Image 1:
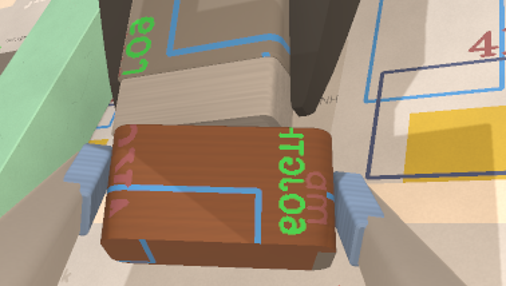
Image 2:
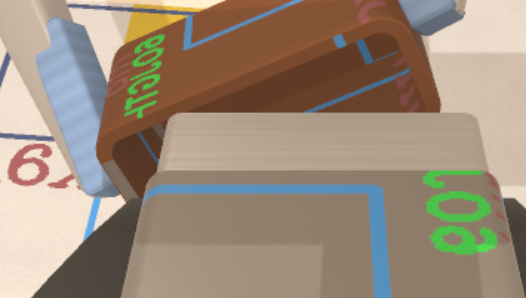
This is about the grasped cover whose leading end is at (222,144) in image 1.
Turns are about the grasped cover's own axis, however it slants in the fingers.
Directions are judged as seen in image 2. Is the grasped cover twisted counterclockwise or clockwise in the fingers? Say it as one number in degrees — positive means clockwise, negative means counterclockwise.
7
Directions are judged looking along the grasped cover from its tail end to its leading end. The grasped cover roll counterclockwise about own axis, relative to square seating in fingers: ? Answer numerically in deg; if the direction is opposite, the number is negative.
7
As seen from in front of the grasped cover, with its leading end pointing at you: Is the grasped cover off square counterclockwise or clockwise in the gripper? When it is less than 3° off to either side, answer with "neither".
Clockwise
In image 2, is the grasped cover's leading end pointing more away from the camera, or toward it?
Toward
